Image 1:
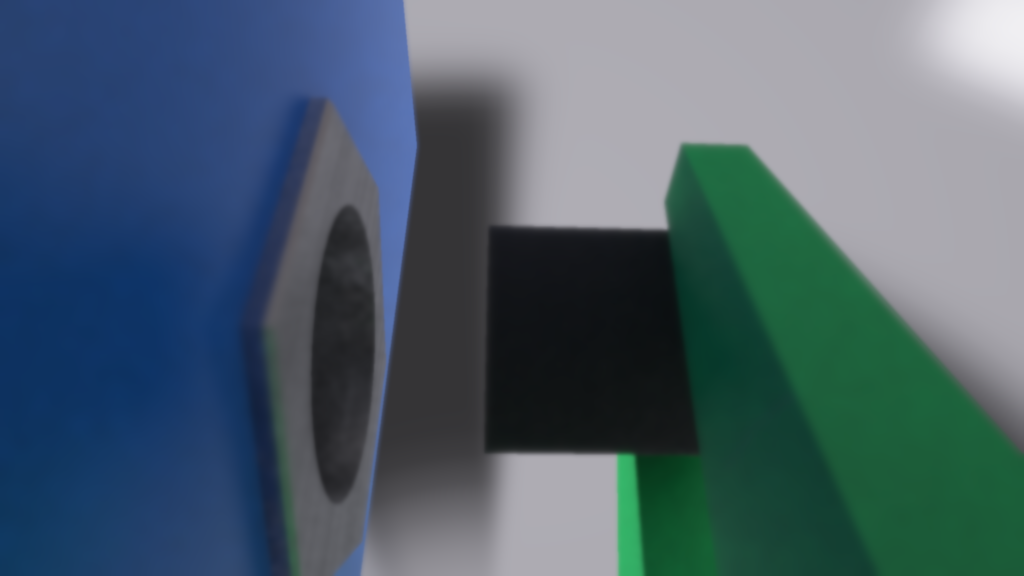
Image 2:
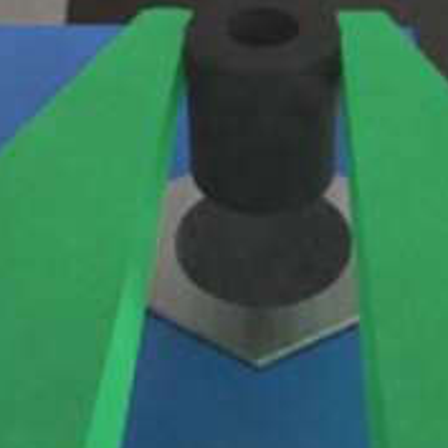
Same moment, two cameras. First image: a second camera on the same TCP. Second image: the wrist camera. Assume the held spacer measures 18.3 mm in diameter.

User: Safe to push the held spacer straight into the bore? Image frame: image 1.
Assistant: Yes. It's lined up and straight, so slide it straight in.
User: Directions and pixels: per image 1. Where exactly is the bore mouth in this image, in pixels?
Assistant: [349, 351]
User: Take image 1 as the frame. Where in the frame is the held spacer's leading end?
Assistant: [486, 337]
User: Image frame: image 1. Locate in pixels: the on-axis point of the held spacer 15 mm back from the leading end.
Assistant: [669, 340]
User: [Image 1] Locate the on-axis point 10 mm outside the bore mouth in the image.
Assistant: [476, 353]
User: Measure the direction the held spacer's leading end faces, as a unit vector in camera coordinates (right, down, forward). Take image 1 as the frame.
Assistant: [-1.00, -0.02, -0.04]
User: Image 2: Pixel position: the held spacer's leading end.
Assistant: [263, 165]
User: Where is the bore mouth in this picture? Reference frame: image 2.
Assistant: [263, 238]
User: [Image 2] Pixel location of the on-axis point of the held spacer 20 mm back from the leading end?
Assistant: [262, 26]
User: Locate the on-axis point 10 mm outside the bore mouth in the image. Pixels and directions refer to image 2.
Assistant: [263, 177]
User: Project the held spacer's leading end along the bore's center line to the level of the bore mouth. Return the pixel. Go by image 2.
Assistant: [263, 230]
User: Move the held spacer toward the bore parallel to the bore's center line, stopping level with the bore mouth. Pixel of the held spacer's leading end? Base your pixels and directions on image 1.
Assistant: [352, 335]
